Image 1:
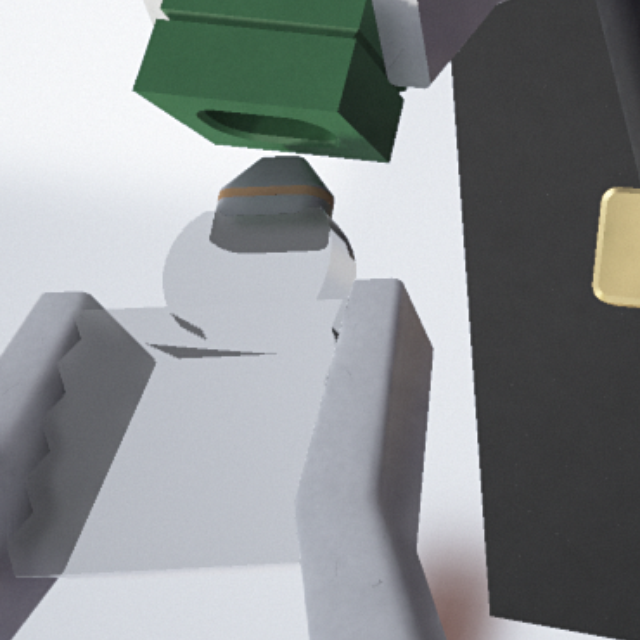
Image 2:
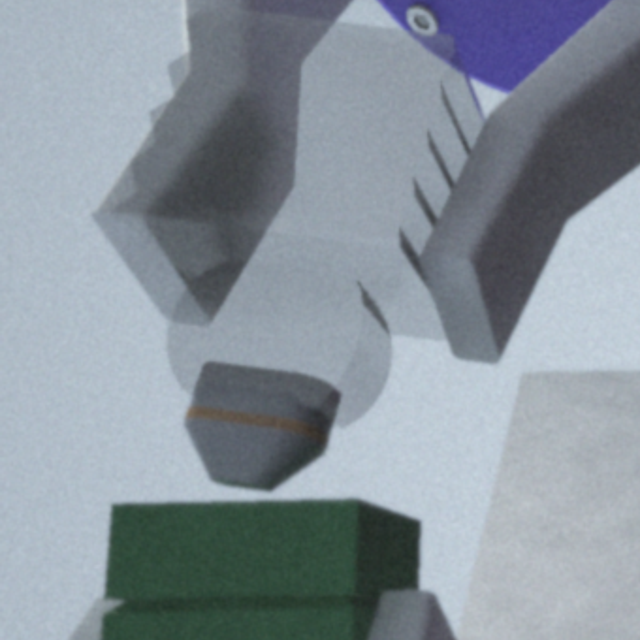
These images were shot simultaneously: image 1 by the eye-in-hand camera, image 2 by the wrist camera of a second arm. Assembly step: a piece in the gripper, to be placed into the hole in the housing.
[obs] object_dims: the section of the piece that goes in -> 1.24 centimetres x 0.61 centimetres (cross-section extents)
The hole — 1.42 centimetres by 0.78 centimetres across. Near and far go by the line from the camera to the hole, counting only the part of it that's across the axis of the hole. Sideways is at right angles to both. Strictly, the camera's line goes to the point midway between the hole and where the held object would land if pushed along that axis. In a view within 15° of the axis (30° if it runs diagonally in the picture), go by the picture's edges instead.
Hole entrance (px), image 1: [270, 129]
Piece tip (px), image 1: [284, 161]
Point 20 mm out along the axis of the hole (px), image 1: [222, 302]
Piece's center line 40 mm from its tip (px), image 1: [219, 515]
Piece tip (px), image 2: [241, 485]
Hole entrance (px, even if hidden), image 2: [280, 512]
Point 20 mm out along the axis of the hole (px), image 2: [290, 317]
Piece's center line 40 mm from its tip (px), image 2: [353, 125]
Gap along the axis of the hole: 2 mm
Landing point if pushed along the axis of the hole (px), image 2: [239, 504]
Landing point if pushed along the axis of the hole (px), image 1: [288, 147]
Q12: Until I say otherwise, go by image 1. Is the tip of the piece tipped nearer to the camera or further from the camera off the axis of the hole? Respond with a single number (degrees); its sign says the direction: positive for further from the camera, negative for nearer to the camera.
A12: 12
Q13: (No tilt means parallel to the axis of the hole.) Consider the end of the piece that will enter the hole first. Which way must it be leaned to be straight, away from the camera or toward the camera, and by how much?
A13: Toward the camera, 12°
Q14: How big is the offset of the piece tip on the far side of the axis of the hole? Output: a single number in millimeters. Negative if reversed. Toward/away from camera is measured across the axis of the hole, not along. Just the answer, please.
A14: 5
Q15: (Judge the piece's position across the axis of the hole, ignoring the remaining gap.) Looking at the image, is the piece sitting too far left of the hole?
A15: No
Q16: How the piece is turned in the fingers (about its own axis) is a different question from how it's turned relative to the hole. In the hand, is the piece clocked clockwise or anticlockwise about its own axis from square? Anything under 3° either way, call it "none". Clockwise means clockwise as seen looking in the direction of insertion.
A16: none
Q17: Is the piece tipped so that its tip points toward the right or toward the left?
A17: Its tip points toward the left.
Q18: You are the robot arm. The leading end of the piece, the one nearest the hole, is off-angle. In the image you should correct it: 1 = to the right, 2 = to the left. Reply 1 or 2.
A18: 1
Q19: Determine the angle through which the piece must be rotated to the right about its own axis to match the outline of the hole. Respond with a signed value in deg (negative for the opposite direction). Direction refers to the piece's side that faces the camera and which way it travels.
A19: 0
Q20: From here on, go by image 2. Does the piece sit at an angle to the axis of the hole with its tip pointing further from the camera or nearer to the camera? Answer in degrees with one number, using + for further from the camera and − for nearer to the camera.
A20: -3
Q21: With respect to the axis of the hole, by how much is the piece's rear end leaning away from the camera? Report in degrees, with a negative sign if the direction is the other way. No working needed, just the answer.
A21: 3
